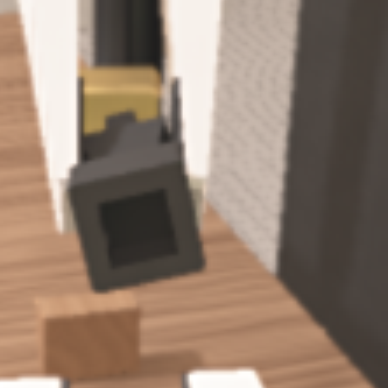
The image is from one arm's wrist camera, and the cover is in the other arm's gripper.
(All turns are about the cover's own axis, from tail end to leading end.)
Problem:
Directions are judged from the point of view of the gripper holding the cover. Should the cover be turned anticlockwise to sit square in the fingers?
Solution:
Yes
